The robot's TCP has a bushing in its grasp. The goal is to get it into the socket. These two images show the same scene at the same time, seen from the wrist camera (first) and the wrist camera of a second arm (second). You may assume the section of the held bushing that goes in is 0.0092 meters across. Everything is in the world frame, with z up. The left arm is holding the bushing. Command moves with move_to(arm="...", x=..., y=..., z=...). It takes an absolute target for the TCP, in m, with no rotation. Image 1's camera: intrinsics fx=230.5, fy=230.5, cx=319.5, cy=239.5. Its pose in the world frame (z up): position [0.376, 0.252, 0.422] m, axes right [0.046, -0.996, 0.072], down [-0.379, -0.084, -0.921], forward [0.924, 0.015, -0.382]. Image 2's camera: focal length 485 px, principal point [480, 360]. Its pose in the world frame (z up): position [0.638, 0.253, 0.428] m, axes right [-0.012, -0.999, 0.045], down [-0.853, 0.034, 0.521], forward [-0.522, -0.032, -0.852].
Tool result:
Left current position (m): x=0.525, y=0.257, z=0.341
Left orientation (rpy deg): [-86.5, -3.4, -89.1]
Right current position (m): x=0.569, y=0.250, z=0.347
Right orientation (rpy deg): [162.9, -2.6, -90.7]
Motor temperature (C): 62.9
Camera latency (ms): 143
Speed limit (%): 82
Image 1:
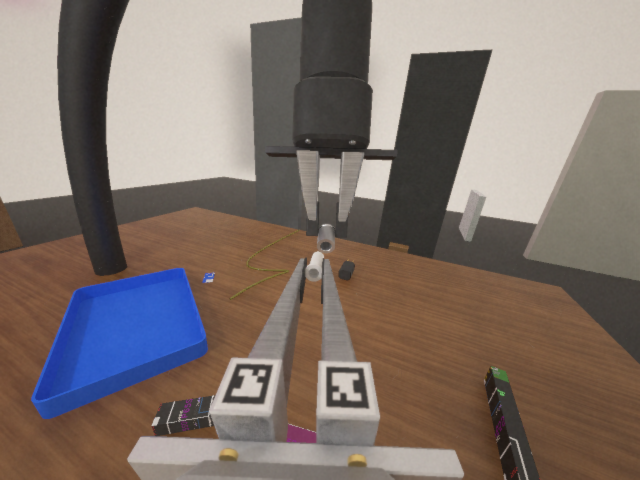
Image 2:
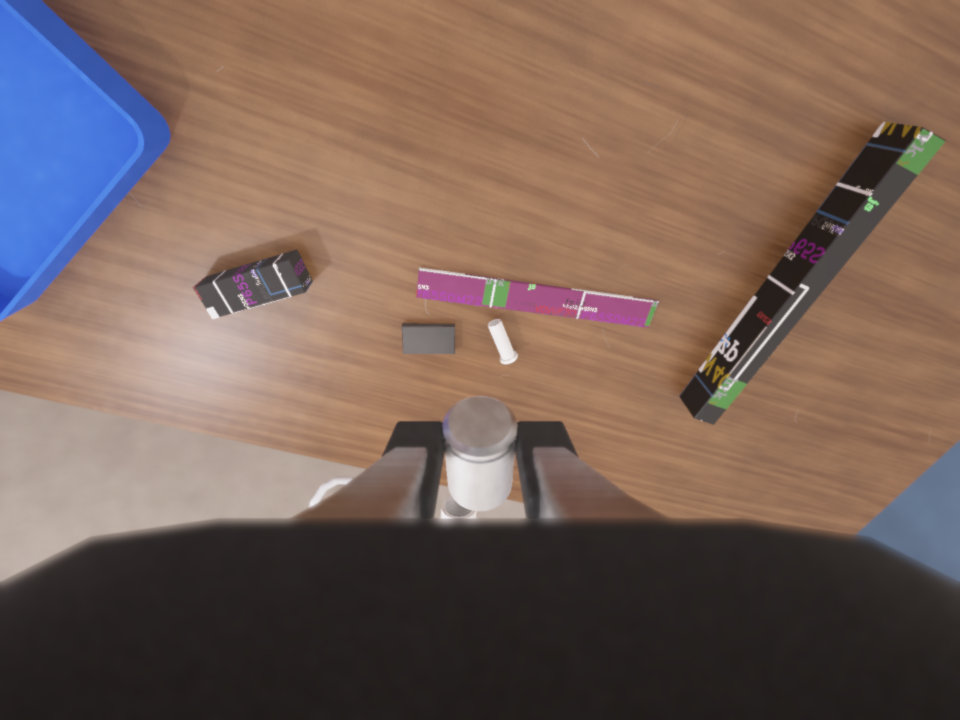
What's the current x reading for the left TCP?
0.525 m
